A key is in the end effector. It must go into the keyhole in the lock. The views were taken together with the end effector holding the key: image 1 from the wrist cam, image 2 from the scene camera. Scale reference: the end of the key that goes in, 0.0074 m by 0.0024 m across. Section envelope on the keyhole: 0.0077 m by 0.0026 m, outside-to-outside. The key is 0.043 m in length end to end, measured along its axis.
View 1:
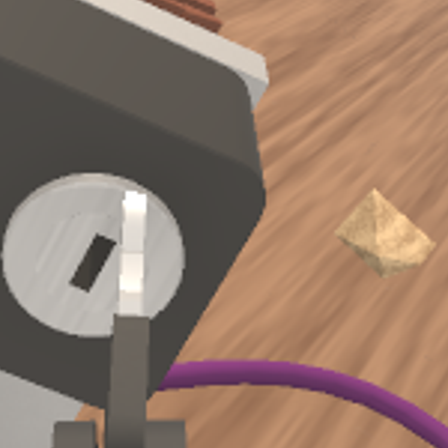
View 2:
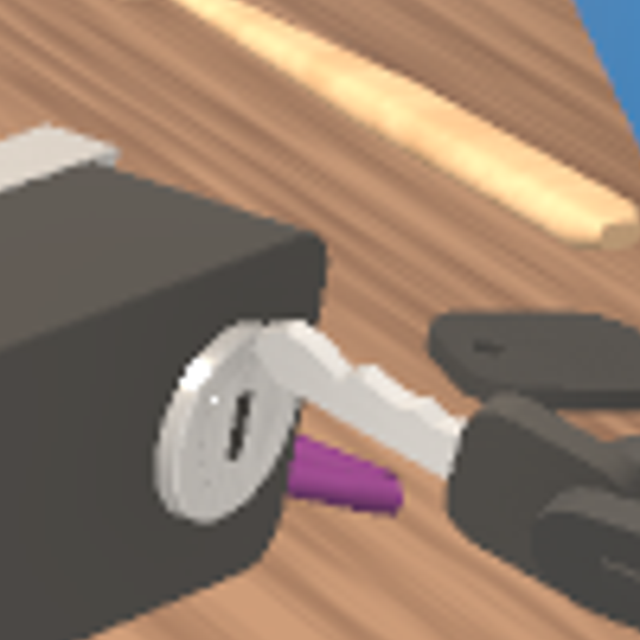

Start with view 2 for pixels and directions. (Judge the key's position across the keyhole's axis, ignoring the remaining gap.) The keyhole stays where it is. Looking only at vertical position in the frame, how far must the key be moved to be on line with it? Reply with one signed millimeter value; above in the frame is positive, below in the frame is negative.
-9.4 mm
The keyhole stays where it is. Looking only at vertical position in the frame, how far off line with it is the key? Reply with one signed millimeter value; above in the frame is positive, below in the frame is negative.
+9.4 mm
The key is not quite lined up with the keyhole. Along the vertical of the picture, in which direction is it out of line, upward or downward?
Upward
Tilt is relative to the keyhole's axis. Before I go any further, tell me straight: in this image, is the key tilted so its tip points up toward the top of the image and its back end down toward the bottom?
Yes
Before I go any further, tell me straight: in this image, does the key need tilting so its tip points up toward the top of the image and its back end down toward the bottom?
No
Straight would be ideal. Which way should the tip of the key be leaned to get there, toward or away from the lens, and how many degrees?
Away from the lens, 10°
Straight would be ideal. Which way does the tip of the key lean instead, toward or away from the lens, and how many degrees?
Toward the lens, 10°
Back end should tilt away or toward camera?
toward
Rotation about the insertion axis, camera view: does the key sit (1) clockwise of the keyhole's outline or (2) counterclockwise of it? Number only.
2
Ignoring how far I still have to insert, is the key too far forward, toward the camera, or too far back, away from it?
It's too far forward.
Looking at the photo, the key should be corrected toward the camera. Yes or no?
No
